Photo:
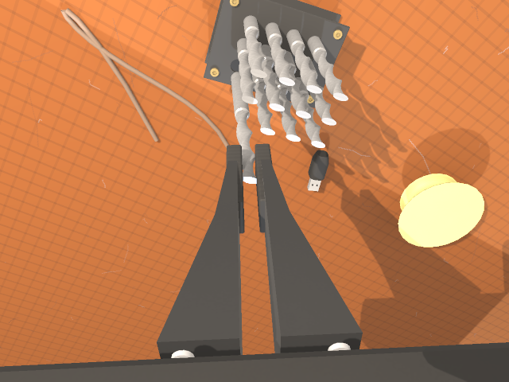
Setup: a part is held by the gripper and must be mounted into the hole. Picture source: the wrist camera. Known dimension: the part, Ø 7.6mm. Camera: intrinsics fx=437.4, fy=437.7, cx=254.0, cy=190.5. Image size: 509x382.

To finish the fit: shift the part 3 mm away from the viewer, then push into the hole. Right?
Not yet. That move goes the wrong way. Swing the part's tail end 3° toward the viewer, pivoting on its leading end. Move the part 3 mm toward the viewer. Then guide it straight in.
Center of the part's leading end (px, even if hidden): x=237, y=77
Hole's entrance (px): x=237, y=66
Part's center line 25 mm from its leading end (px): x=240, y=98
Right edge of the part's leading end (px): x=242, y=77
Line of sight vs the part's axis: 26°
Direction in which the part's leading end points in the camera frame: [-0.08, -0.64, 0.76]
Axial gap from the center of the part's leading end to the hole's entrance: 11 mm
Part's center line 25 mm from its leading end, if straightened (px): x=238, y=96
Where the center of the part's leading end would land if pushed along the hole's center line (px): x=237, y=70
